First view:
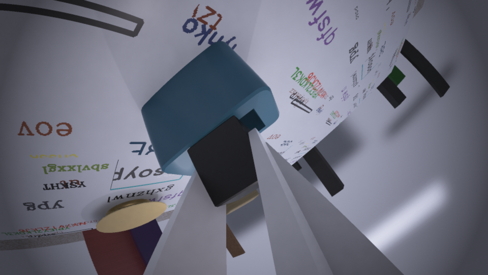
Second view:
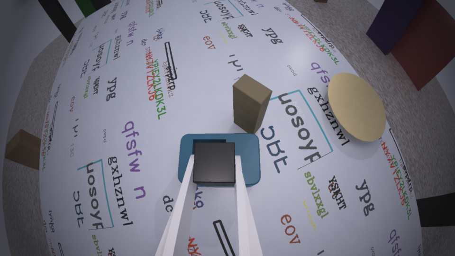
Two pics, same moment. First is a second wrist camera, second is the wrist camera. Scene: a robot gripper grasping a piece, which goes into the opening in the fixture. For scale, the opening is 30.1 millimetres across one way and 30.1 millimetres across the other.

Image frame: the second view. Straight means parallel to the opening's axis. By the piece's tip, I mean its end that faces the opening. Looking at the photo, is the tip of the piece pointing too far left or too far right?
It's pointing too far left.

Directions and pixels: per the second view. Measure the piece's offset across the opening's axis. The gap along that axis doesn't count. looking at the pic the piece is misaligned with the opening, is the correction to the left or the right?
to the left

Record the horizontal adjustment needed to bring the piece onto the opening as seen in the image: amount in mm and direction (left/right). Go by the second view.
8 mm left

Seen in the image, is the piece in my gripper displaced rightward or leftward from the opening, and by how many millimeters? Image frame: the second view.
Rightward, 8 mm

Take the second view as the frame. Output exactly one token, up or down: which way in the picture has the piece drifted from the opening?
down

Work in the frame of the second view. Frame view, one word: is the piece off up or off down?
down

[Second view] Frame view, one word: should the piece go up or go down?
up
